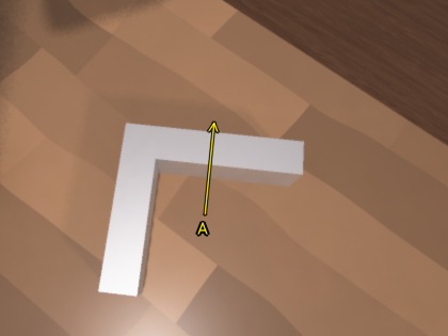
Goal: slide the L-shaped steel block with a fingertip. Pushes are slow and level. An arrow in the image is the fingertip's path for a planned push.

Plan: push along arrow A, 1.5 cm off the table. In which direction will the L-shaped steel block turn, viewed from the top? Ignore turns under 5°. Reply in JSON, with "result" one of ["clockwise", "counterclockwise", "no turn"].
{"result": "counterclockwise"}
